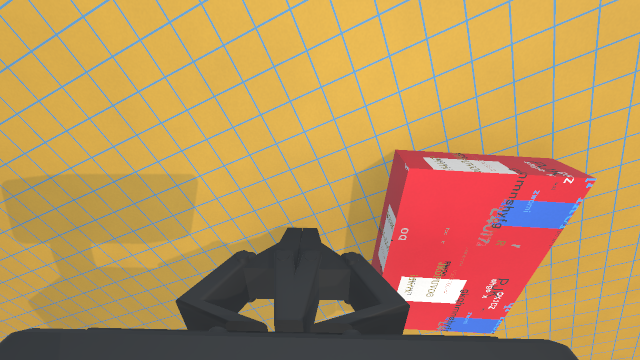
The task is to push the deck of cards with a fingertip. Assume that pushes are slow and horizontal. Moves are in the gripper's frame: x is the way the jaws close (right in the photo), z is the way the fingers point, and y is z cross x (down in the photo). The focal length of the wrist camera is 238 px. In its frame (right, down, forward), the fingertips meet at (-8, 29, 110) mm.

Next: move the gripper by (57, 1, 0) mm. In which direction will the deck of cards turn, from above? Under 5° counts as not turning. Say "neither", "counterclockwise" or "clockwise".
neither

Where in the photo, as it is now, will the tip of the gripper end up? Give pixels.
(427, 246)

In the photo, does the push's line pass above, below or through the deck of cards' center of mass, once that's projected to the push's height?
Through it
